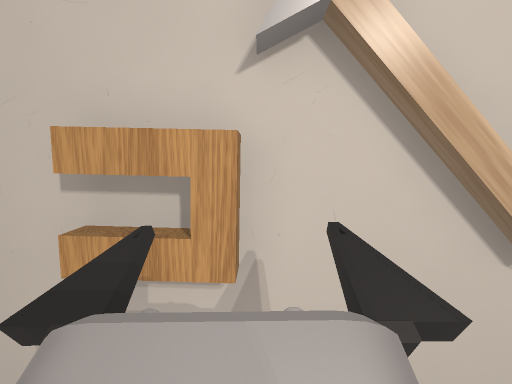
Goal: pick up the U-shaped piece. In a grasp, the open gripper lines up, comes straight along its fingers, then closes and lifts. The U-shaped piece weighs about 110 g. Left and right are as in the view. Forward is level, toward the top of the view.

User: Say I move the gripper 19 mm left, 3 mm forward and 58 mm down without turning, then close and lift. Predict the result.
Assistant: It's held firmly, and lifts cleanly.

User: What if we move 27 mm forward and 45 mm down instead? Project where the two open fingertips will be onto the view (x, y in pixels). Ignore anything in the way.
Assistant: (182, 168) and (309, 165)

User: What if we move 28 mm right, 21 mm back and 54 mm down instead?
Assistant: (229, 238) and (346, 236)

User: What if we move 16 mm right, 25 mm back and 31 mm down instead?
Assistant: (204, 257) and (339, 255)

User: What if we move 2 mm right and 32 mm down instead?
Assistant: (179, 215) and (315, 212)

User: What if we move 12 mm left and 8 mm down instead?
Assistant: (136, 225) and (298, 222)

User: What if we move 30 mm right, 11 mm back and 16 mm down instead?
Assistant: (225, 243) and (377, 240)

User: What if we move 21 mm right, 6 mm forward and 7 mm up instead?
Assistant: (195, 221) and (384, 217)

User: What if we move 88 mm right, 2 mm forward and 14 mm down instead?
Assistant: (336, 219) and (495, 215)
